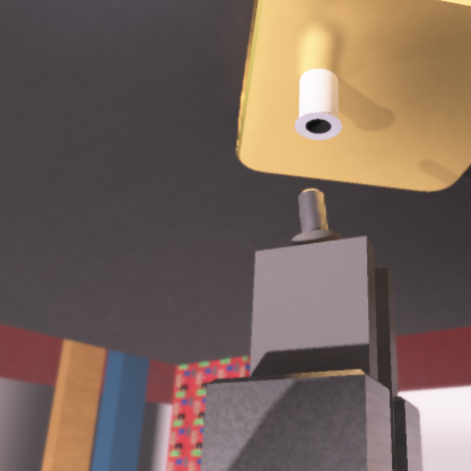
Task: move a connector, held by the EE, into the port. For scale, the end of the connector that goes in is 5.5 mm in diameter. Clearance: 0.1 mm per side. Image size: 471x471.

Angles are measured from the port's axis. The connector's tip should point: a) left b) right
b
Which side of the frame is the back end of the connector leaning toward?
Right
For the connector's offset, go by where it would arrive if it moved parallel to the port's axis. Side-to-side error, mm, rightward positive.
-1.4 mm
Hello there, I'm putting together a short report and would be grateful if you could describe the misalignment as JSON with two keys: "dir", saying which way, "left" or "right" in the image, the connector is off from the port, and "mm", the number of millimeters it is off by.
{"dir": "left", "mm": 1.4}
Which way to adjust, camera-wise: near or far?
Near.
